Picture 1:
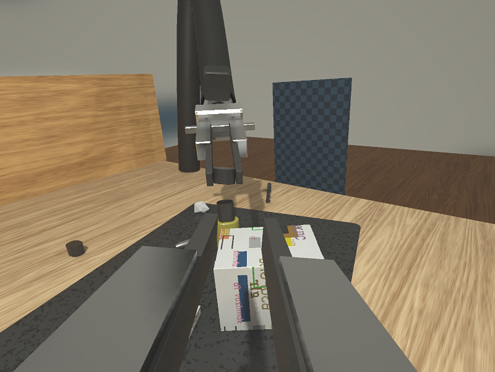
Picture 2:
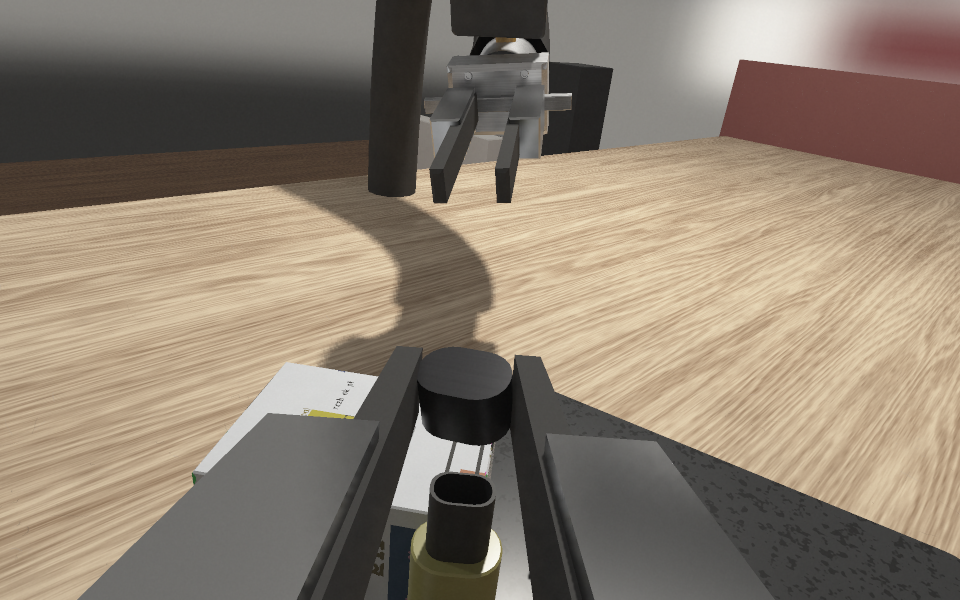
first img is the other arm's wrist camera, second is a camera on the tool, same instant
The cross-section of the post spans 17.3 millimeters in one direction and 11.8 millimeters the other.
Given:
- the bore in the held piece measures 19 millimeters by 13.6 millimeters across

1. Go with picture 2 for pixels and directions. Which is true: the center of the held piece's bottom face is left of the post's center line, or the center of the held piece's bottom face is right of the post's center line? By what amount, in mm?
left, 1.0 mm

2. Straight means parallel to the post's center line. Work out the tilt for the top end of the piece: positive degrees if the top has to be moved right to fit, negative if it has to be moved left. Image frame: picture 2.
+7°

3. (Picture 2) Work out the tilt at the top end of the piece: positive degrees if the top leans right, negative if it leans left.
-7°

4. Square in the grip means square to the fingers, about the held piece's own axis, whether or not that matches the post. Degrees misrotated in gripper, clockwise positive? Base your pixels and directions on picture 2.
+16°

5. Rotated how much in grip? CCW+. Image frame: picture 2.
-16°

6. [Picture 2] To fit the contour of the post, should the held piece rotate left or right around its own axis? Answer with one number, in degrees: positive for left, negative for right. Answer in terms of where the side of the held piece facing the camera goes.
-15

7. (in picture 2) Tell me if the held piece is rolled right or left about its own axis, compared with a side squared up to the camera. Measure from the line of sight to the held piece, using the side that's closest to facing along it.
left

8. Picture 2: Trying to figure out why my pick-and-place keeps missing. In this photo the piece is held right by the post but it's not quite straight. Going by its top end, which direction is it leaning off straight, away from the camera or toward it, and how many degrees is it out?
Toward the camera, 9°

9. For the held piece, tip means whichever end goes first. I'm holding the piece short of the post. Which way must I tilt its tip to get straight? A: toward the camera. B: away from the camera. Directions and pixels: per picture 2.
A
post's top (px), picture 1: (224, 201)
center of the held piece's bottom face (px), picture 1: (224, 182)
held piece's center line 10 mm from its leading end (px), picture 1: (224, 173)
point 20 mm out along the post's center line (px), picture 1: (223, 183)
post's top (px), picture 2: (463, 488)
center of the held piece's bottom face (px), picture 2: (466, 417)
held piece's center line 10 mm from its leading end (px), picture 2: (464, 387)
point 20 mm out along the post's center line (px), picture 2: (470, 426)
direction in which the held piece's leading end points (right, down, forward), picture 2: [0.03, 0.83, 0.56]
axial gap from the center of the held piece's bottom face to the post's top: 21.3 mm
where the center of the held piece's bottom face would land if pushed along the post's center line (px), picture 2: (459, 483)
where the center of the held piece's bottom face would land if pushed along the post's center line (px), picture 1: (225, 202)

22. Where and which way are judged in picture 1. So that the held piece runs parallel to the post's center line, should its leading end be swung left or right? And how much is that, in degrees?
right, 7 deg
